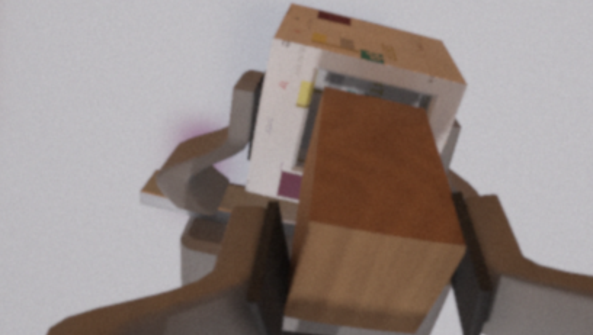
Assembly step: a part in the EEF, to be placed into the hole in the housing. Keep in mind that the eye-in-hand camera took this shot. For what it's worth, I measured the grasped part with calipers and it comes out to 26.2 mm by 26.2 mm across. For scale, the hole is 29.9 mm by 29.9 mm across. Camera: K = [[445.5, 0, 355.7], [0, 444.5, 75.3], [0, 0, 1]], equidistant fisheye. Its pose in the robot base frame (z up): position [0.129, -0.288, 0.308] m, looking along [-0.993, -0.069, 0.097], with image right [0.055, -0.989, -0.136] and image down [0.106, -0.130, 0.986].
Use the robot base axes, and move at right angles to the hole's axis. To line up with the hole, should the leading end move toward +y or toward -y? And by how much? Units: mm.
0.4 mm +y

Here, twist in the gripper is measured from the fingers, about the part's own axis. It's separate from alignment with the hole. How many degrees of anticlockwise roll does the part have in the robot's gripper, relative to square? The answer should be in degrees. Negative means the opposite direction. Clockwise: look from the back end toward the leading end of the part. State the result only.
-17

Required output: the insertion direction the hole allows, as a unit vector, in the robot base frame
[-0.95, 0.00, -0.30]

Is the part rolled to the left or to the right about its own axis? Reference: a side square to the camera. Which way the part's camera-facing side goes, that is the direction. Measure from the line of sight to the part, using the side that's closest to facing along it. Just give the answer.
Right

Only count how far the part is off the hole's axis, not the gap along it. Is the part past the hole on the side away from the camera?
Yes

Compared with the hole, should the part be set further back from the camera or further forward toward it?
Further forward

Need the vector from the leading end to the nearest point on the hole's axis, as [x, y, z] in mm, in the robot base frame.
[0.5, 0.4, -1.5]

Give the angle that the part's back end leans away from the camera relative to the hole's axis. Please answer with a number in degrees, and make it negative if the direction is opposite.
0

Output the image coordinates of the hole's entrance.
x=361, y=135

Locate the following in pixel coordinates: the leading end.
x=362, y=140

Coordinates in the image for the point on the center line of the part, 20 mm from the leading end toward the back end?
x=364, y=187

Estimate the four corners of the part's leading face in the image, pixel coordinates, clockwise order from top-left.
x=324, y=85, x=425, y=108, x=394, y=188, x=303, y=169

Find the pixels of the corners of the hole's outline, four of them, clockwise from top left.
x=317, y=70, x=433, y=97, x=398, y=189, x=294, y=168

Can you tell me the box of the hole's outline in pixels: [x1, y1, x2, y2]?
[294, 70, 433, 189]

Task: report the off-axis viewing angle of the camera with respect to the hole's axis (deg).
31

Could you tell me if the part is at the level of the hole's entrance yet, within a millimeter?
Yes

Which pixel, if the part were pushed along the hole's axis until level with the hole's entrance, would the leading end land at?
x=362, y=140

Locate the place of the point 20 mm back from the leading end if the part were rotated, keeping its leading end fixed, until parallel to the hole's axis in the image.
x=364, y=187
